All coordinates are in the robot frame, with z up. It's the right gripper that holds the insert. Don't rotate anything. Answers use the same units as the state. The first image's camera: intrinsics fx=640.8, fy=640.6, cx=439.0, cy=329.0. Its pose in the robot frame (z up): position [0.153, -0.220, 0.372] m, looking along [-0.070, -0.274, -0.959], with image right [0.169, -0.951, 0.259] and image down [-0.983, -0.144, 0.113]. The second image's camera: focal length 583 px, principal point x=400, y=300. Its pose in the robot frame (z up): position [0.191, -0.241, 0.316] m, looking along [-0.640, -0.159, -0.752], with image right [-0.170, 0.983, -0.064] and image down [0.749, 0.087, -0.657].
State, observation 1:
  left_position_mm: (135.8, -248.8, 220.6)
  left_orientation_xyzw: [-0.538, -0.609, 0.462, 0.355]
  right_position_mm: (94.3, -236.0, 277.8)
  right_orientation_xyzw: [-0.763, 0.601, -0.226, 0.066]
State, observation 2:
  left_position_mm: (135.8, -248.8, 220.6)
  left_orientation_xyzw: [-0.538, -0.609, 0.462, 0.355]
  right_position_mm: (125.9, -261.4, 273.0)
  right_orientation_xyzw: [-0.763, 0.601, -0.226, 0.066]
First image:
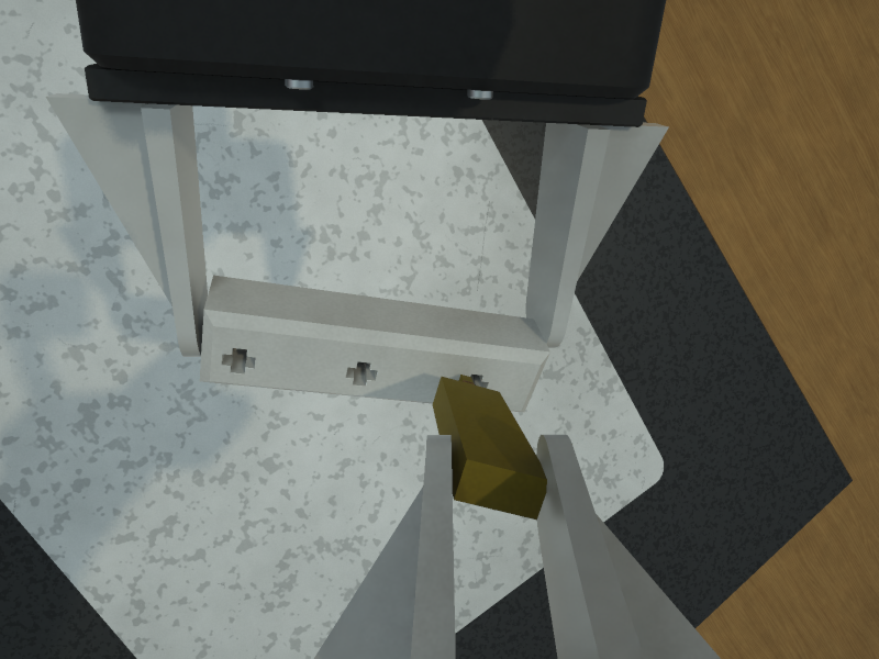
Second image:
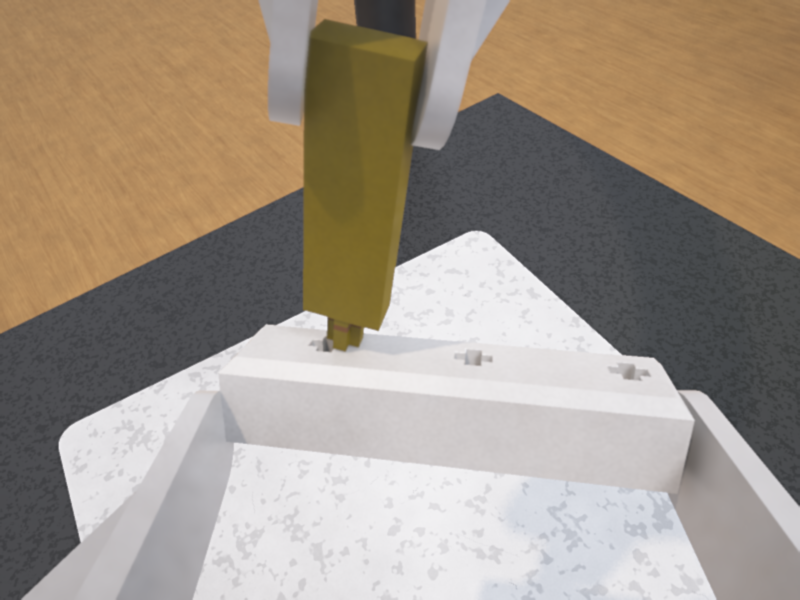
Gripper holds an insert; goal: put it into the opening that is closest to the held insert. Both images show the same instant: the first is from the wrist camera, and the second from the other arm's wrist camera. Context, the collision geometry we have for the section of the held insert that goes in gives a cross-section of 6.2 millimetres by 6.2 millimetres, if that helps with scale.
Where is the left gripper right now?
(135.8, -248.8, 220.6)
